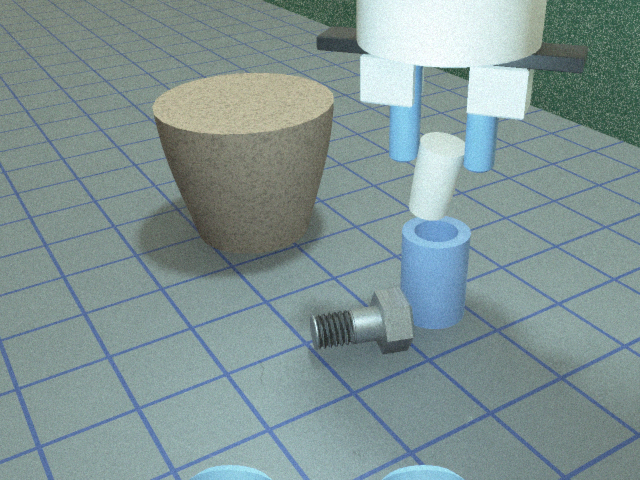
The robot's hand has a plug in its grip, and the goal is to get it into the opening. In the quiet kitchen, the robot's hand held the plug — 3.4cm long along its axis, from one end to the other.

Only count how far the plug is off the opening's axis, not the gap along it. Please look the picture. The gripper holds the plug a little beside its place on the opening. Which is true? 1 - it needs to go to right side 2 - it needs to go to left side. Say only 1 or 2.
1
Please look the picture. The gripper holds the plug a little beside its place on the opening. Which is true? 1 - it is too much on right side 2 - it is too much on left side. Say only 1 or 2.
2
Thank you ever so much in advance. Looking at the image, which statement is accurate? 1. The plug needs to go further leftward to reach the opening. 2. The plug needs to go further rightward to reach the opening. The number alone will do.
2
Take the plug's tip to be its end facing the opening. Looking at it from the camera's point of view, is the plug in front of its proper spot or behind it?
behind
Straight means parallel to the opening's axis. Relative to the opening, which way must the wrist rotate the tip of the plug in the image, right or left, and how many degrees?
Right, 10 degrees
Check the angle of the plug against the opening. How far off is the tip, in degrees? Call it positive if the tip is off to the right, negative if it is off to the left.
-10°
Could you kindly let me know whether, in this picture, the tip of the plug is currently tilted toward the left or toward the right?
The tip is tilted toward the left.
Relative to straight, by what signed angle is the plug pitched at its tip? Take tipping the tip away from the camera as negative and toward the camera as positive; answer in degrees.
-6°
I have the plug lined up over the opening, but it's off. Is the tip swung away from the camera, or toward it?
Away from the camera.
